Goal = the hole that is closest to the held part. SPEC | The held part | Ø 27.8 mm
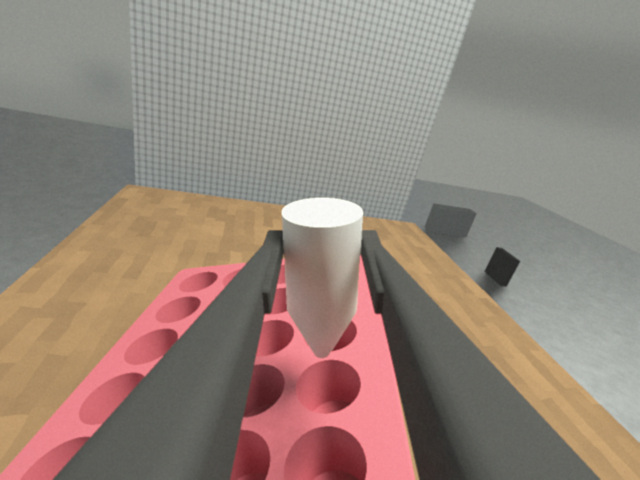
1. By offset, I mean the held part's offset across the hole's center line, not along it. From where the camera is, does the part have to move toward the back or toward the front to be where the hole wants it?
back

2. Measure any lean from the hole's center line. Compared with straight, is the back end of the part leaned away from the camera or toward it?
Toward the camera

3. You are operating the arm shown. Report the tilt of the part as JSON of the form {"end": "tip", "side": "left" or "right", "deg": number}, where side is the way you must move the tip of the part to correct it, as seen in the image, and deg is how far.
{"end": "tip", "side": "right", "deg": 8}

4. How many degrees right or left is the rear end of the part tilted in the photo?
8° right.

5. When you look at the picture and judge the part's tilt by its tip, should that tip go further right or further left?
The tip should go further right.
